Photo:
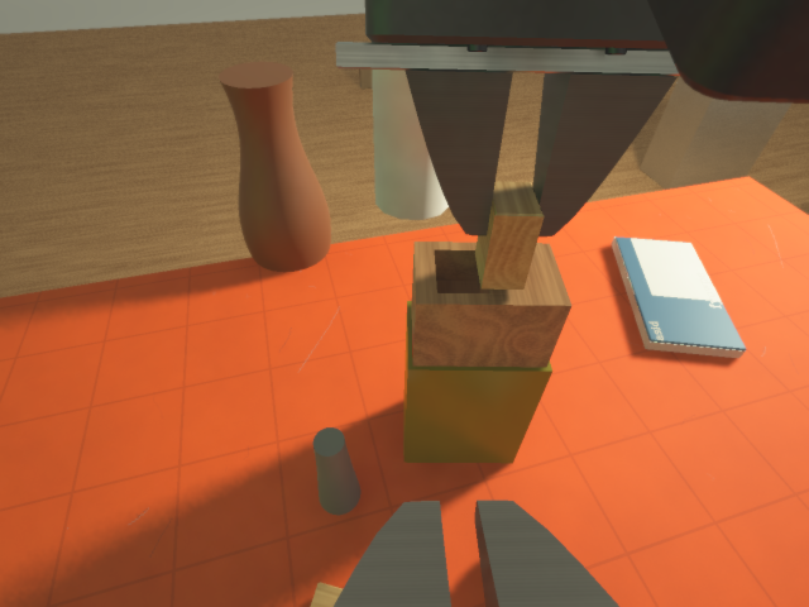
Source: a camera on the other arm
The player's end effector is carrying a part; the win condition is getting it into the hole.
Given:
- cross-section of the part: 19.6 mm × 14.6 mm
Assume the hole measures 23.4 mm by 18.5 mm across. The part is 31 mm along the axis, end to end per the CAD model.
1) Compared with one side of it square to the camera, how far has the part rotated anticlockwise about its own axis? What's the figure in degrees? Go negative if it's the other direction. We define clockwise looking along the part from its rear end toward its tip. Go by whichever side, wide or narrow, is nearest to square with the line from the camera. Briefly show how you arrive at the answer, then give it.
Across its tip, its midline runs from (479, 271) to (516, 272)
Square to the camera, that would run from (479, 268) to (517, 275)
So it's rolled about 16° anticlockwise
Answer: 16

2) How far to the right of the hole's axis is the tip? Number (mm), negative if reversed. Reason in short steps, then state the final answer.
Tip at (498, 272), hole at (460, 270)
Gap along the axis ≈ 1.9 mm
Pushed straight in, it lands at (497, 276)
Its miss has a component of 36.5 px to the right
Scale that way ≈ 2.79 px/mm
Offset = 36.5 / 2.79 = 13.1 mm
Answer: 13.1
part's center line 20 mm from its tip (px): (508, 225)
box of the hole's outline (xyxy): [434, 249, 490, 293]
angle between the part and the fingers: 15°
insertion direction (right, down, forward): [-0.02, 0.70, 0.72]
